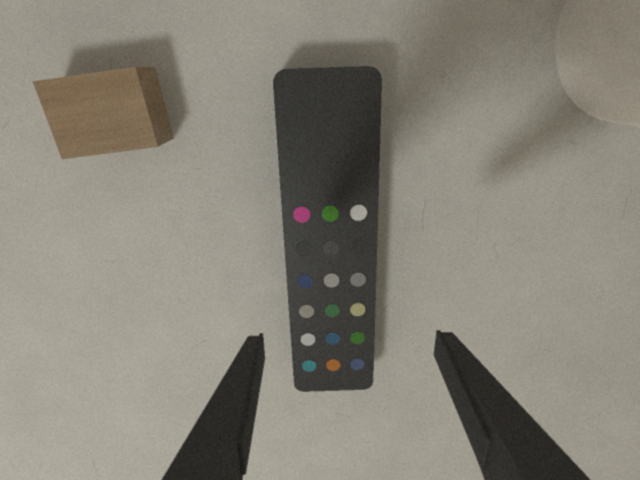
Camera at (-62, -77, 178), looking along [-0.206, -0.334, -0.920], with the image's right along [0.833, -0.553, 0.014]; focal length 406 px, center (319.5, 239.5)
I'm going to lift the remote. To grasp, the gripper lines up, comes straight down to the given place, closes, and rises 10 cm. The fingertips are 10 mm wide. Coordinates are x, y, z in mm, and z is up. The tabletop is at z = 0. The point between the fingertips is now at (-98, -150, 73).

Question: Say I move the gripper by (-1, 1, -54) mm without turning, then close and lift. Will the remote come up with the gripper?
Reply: No
